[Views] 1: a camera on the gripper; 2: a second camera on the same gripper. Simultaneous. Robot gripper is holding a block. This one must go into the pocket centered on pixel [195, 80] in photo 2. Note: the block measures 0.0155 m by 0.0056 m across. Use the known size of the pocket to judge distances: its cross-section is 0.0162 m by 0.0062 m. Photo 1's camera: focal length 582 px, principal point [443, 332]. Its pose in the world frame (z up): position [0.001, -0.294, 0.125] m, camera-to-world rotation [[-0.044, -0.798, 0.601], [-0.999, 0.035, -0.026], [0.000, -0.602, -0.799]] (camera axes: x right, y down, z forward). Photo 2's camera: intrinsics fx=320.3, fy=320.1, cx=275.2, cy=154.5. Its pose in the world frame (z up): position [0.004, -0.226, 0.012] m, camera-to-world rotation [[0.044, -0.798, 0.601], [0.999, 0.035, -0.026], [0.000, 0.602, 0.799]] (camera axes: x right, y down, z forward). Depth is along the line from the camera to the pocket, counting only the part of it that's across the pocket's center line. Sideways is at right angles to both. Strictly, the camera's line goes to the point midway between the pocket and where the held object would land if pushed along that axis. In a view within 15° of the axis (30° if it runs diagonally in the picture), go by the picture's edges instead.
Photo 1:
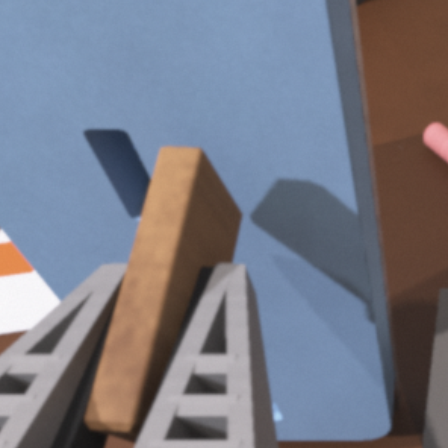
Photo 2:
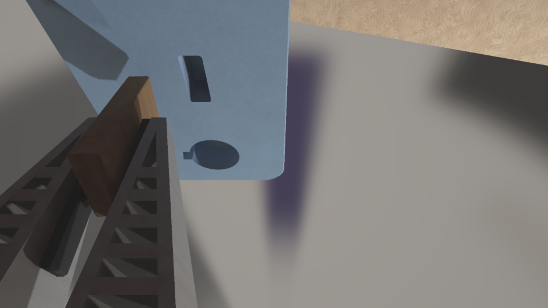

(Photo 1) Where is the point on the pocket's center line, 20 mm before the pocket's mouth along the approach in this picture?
[77, 280]
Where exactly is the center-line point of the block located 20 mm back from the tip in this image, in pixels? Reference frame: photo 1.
[173, 316]
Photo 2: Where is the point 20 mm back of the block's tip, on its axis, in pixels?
[122, 142]
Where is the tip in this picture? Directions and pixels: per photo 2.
[146, 102]
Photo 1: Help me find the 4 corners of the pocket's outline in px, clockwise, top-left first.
[80, 129], [126, 129], [171, 219], [131, 219]
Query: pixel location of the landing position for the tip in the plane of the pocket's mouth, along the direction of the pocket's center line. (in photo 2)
[150, 90]
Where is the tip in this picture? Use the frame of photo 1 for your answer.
[206, 179]
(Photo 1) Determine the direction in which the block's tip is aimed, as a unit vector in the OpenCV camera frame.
[0.07, -0.94, 0.34]
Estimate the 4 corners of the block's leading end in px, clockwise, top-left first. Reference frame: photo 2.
[131, 77], [147, 77], [159, 123], [144, 124]
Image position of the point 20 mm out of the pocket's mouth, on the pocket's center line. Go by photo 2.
[183, 136]
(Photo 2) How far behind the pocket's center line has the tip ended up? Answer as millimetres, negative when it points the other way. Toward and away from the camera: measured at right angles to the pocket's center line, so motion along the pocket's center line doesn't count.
9.0
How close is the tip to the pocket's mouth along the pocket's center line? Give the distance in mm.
4.8 mm
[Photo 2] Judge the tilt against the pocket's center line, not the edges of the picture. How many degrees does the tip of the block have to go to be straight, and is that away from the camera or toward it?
17°, toward the camera
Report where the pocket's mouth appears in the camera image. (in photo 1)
[129, 178]
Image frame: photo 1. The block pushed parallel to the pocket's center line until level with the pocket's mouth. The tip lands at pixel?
[214, 158]
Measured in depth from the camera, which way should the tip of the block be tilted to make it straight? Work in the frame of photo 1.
Away from the camera
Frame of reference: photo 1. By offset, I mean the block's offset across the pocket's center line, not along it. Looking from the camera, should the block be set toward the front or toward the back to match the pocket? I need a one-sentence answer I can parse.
It should be set toward the back.
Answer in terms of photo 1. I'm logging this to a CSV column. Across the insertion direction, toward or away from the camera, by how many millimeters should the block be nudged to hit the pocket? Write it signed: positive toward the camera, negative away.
-10.9
